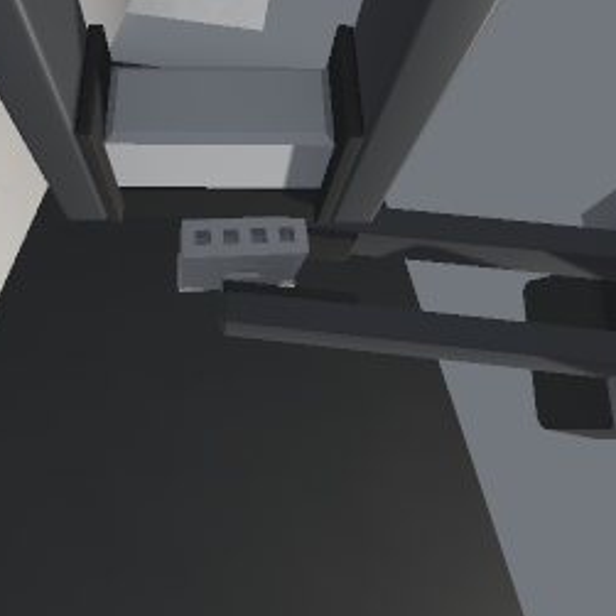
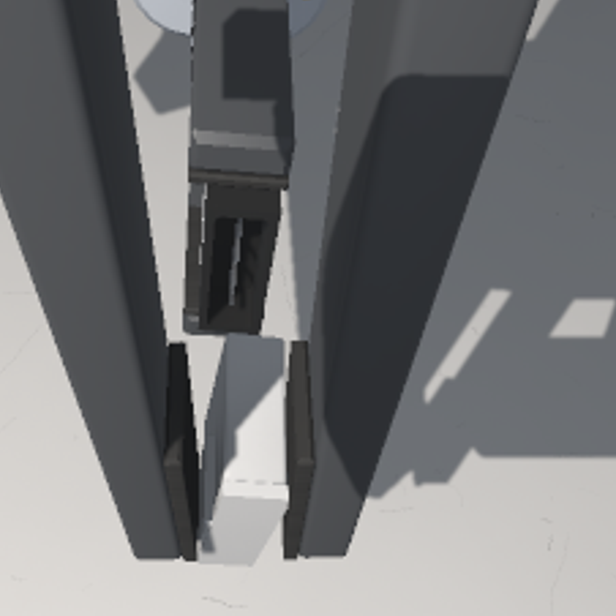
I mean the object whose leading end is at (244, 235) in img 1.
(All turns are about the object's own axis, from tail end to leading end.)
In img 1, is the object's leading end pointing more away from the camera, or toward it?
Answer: toward
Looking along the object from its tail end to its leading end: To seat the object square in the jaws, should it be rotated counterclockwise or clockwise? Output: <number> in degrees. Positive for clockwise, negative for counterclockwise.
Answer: -10
